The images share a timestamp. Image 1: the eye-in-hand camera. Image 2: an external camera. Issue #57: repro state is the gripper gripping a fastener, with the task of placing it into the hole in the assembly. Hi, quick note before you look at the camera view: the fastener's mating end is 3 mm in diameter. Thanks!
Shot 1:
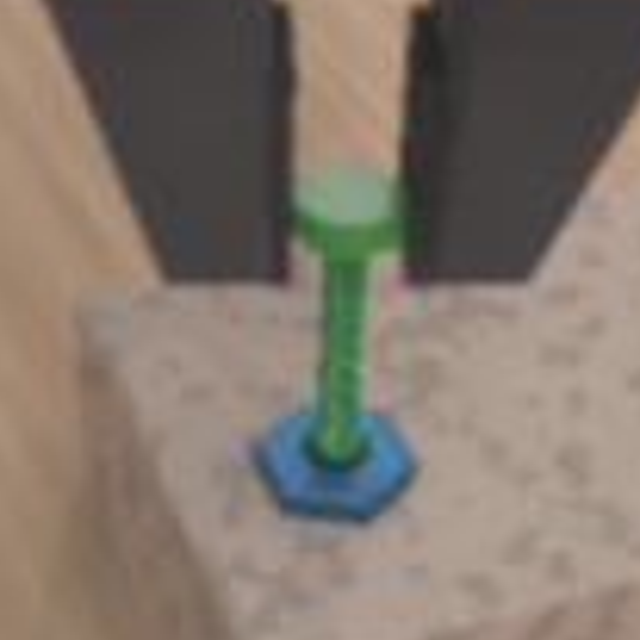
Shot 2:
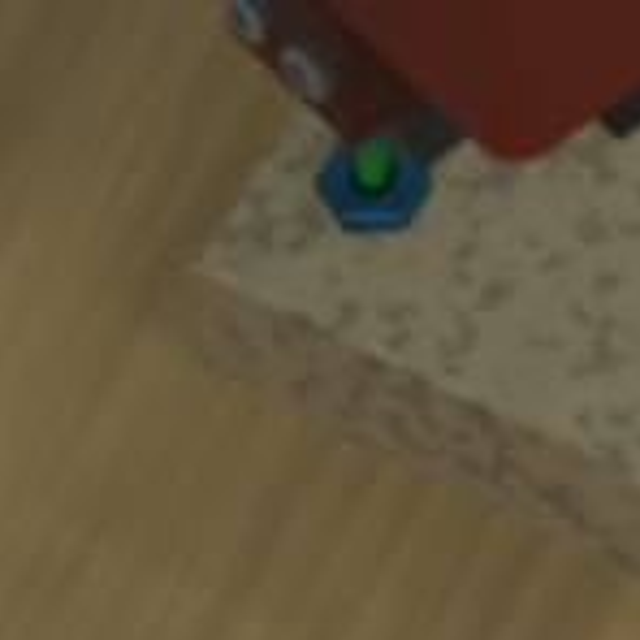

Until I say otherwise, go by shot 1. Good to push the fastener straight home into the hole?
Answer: Yes. It's lined up and straight, so guide it straight in.
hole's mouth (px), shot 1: (335, 447)
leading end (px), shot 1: (335, 445)
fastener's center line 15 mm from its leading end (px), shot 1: (345, 271)
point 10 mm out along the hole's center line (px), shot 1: (341, 333)
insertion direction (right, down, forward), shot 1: [-0.02, 0.81, 0.59]
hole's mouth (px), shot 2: (373, 174)
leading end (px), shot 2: (373, 173)
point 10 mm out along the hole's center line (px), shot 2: (368, 114)
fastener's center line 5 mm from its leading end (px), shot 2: (370, 143)
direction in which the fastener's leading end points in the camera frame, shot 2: [-0.02, 0.40, 0.92]
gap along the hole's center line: 0.0002 m
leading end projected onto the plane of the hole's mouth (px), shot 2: (373, 174)
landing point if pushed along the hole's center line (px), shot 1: (335, 447)
